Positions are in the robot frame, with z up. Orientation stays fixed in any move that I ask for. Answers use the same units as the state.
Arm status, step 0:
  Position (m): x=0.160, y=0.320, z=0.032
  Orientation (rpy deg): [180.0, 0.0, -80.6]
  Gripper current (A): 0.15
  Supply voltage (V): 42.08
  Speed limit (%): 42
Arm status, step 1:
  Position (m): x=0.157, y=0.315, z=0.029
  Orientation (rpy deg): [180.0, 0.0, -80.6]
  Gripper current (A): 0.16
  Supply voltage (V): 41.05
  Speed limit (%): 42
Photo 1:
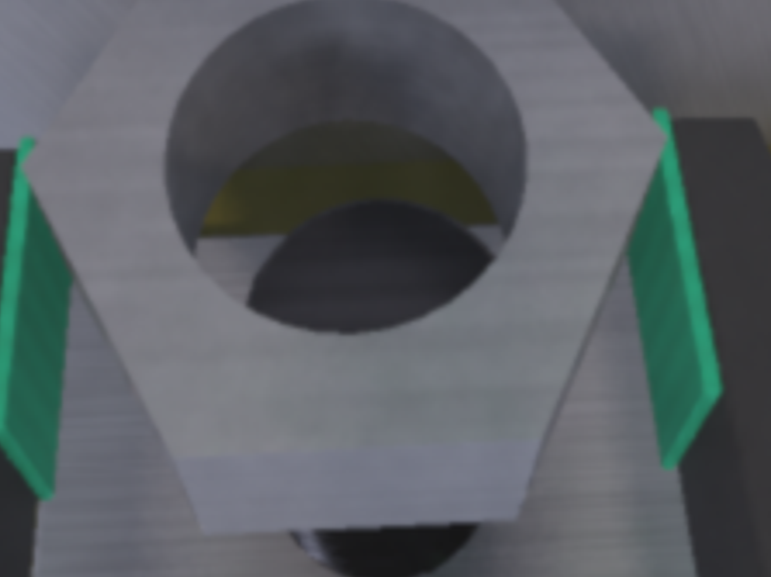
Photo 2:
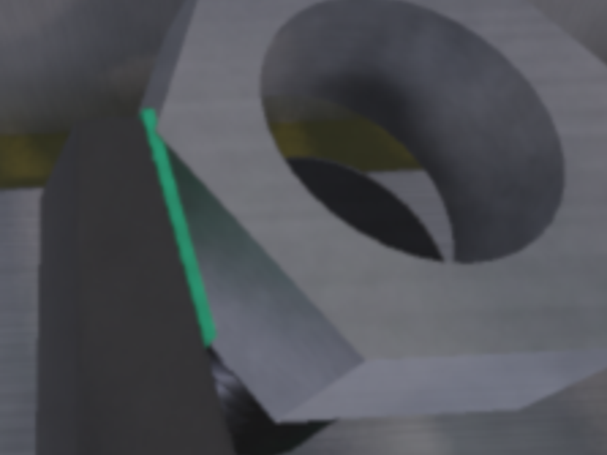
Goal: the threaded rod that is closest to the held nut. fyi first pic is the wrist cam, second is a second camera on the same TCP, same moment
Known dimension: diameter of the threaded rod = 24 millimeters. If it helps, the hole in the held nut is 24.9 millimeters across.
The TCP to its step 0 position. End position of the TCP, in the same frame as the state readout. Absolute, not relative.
x=0.160, y=0.320, z=0.032
